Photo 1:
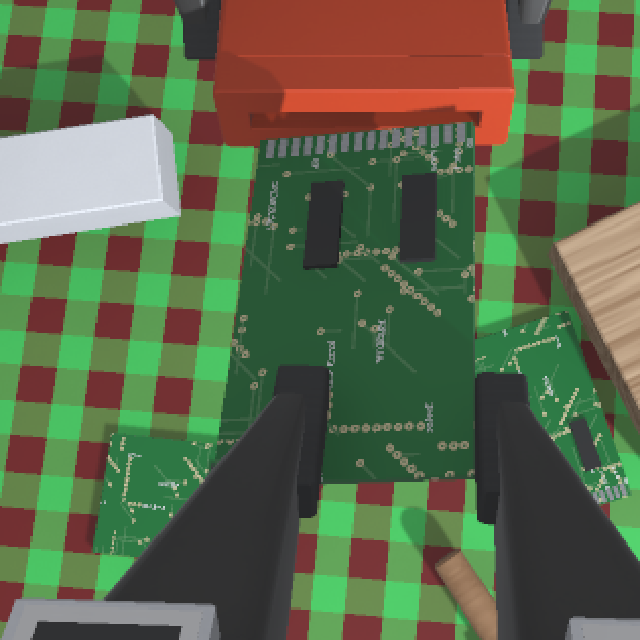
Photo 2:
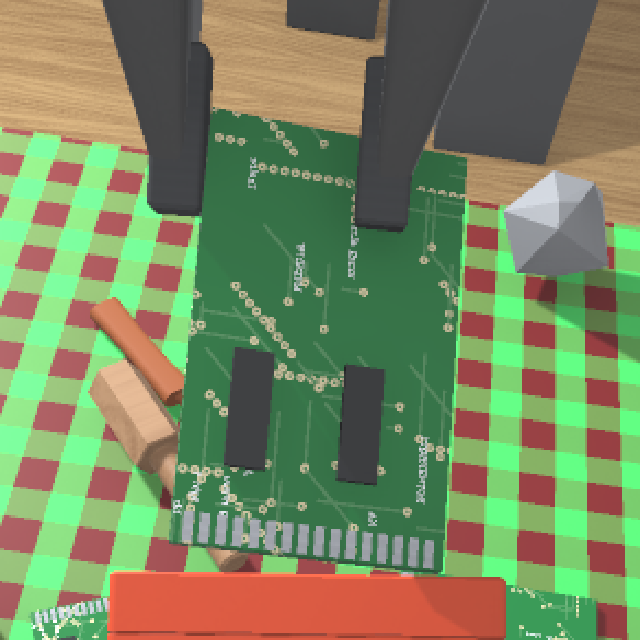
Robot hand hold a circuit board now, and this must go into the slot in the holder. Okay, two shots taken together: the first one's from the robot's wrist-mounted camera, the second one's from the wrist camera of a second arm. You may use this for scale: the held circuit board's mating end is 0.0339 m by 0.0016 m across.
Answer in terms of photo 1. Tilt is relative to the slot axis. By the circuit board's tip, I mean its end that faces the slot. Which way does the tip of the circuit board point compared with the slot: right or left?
Right
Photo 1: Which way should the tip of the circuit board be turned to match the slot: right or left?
Left
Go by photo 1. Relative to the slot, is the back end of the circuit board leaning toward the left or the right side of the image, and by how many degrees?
Toward the left side, 4 degrees
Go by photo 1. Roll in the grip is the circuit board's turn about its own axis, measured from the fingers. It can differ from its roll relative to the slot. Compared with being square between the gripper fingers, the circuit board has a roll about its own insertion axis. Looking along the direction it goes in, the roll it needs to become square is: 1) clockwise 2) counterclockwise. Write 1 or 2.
1
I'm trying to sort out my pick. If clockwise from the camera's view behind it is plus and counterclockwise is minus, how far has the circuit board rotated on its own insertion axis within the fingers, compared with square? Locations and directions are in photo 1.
-12°
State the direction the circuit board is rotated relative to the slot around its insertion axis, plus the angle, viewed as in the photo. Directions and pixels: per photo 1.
counterclockwise, 12°
